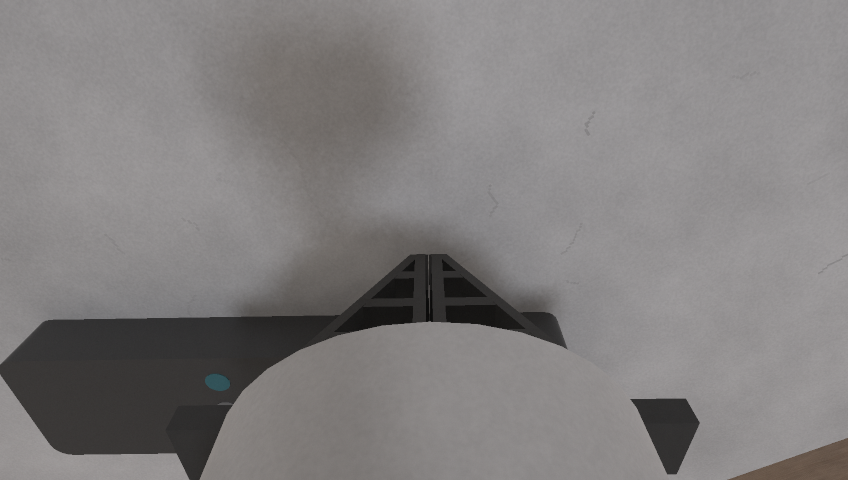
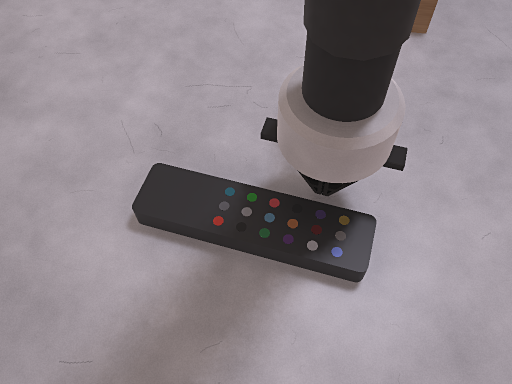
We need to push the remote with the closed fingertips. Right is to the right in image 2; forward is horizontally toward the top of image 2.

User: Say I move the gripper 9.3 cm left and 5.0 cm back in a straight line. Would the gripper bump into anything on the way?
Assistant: Yes.
